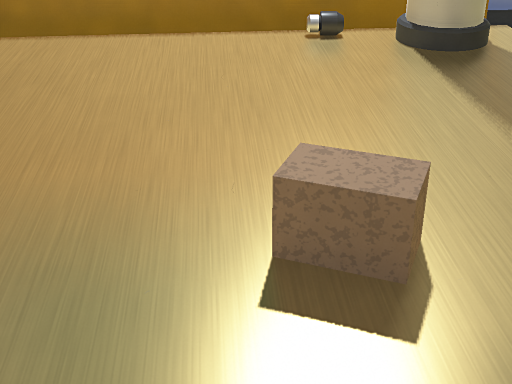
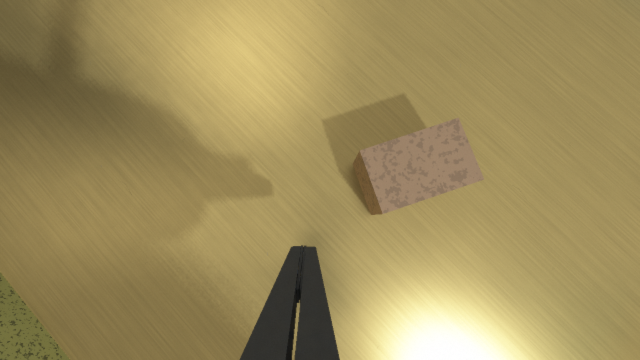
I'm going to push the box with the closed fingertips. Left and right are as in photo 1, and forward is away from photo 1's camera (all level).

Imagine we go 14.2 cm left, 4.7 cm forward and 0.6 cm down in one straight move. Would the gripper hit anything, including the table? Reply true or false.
false
